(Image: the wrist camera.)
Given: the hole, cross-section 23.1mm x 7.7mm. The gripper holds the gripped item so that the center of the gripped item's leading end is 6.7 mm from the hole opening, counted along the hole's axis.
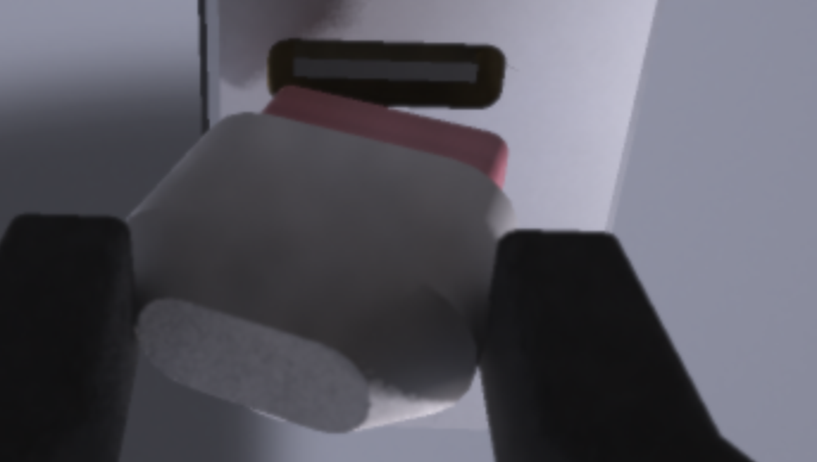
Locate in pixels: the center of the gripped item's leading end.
(387, 139)

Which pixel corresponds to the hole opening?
(385, 74)

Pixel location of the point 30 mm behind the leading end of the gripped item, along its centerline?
(258, 351)

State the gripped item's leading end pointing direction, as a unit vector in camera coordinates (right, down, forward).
[0.37, -0.38, 0.85]

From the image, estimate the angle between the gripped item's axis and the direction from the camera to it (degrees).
34°

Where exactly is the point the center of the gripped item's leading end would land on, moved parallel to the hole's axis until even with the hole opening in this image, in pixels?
(383, 97)

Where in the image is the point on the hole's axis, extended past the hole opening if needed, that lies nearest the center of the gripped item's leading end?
(389, 115)

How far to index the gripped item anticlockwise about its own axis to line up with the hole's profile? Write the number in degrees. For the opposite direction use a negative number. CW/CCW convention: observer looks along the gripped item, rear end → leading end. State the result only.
0

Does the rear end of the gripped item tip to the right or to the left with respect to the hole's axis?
Left

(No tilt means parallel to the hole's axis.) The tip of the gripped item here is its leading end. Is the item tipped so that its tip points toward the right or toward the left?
Its tip points toward the right.

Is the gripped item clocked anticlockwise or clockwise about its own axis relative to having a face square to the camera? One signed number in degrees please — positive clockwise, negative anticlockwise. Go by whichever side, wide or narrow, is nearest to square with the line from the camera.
-22

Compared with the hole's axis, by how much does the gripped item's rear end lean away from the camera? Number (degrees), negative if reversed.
-9

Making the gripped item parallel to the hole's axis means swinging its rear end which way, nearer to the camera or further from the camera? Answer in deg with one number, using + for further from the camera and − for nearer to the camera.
9

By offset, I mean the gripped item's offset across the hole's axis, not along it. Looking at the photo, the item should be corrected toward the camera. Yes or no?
Yes

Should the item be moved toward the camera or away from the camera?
toward the camera
